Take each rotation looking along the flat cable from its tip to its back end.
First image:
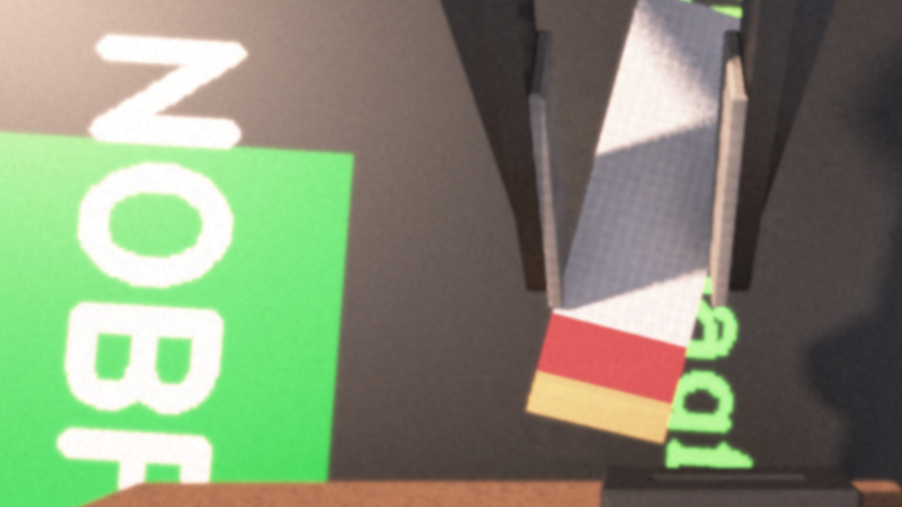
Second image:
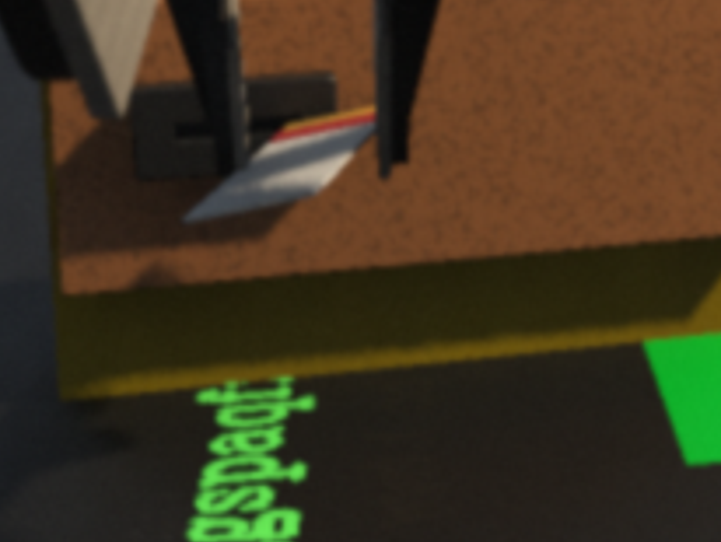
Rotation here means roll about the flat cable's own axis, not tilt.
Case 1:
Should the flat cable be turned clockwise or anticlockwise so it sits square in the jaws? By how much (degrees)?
11° anticlockwise
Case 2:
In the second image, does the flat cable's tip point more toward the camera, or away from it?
Away
